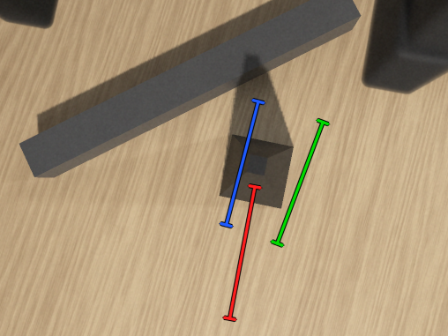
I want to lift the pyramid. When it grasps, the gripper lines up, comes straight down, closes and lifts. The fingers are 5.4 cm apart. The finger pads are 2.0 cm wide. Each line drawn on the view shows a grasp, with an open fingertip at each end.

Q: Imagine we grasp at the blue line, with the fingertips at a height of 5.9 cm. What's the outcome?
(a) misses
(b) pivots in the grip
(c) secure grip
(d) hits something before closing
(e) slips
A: c
